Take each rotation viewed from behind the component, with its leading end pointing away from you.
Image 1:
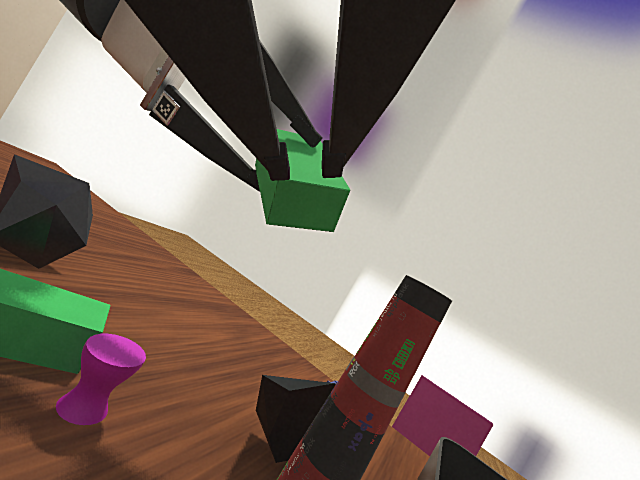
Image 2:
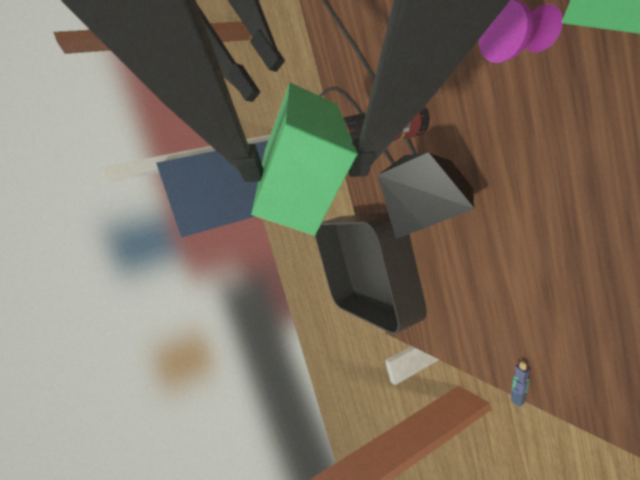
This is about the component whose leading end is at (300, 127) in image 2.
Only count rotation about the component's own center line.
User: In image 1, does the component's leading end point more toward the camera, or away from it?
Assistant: toward
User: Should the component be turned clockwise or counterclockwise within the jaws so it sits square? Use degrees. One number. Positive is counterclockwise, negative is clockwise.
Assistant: 25
